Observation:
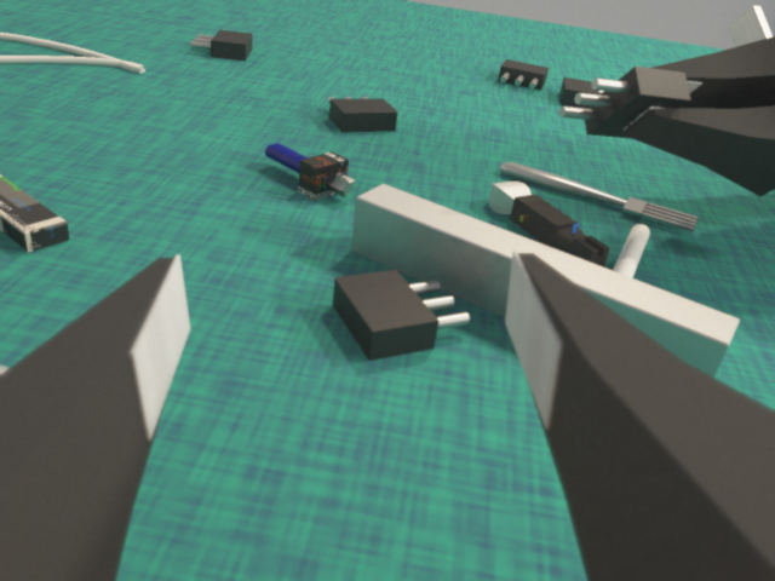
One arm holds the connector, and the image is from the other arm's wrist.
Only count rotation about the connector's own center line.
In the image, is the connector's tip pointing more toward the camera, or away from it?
toward
